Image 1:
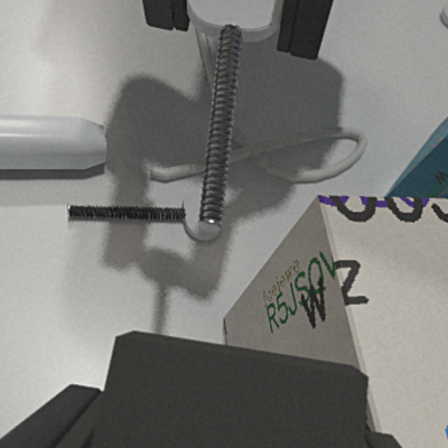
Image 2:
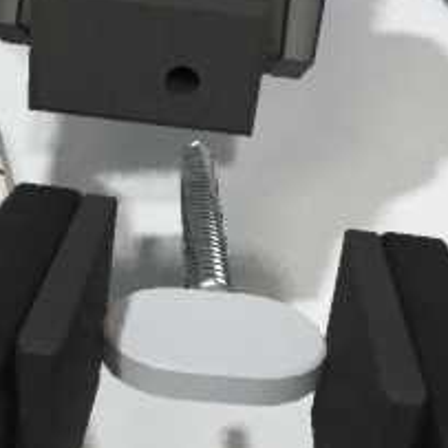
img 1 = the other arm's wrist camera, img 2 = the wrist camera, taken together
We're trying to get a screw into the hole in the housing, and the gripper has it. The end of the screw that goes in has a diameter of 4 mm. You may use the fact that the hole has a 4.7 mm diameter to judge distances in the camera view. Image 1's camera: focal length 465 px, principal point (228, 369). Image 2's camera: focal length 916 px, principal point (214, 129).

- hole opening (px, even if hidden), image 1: (203, 362)
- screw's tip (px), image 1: (209, 227)
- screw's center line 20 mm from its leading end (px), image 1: (223, 108)
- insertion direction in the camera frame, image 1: [-0.15, 0.96, -0.25]
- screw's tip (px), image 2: (196, 157)
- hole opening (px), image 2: (182, 82)
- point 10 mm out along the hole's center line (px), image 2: (178, 115)
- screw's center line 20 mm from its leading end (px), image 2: (203, 232)
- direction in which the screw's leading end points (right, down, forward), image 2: [-0.05, -0.31, 0.95]
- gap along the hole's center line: 21.7 mm
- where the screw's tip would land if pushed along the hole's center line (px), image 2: (202, 78)
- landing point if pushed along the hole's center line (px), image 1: (185, 358)
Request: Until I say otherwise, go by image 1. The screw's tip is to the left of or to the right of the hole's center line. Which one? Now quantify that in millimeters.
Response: 2.7 mm left
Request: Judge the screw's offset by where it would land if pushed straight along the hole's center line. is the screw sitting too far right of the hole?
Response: no
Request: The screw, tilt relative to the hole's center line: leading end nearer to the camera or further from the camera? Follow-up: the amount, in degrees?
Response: 9° further
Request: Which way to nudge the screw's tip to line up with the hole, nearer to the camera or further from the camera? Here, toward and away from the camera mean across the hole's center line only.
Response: further
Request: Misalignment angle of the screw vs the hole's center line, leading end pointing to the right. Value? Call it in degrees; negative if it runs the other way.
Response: 3
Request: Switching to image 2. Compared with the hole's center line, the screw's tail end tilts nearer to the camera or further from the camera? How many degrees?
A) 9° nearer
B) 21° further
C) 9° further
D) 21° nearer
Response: A
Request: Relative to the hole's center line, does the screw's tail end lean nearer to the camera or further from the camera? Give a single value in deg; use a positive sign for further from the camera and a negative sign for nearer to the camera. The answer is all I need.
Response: -9
